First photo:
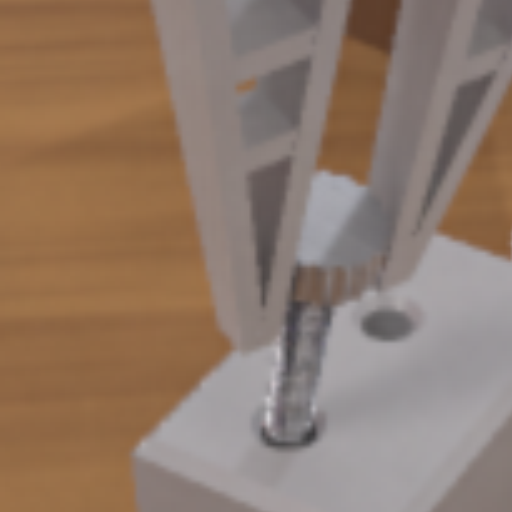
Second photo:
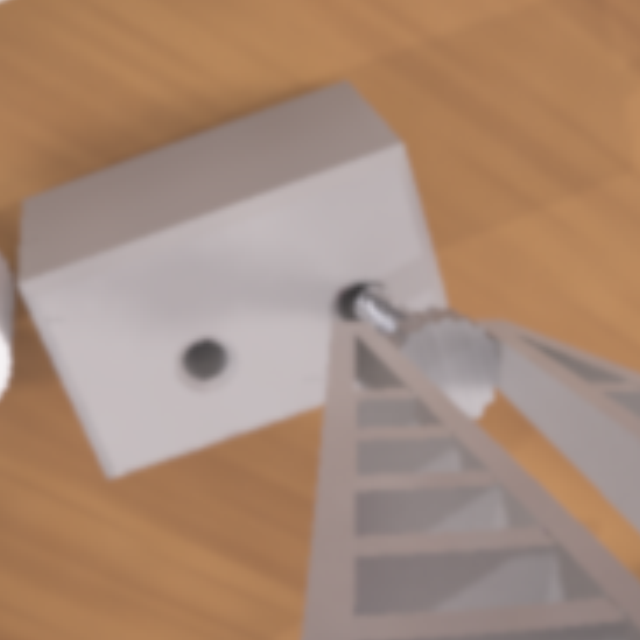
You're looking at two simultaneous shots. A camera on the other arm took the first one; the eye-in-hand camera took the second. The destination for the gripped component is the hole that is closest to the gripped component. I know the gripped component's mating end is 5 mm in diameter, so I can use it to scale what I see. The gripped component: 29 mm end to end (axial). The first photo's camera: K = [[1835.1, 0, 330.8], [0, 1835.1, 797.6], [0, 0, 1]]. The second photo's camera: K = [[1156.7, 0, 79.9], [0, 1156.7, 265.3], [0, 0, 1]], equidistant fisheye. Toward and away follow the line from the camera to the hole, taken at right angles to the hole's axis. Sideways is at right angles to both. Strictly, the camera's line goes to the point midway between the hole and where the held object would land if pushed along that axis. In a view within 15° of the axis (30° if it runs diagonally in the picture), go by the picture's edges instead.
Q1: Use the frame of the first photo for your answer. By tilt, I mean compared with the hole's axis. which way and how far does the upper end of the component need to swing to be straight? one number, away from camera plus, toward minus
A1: +9°

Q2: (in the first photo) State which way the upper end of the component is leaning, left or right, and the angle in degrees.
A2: Right, 8 degrees

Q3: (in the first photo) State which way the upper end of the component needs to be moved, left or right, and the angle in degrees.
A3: Left, 8 degrees

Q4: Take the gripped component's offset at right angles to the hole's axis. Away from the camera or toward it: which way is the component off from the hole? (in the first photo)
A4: toward

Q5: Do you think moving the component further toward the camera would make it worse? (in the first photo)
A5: Yes
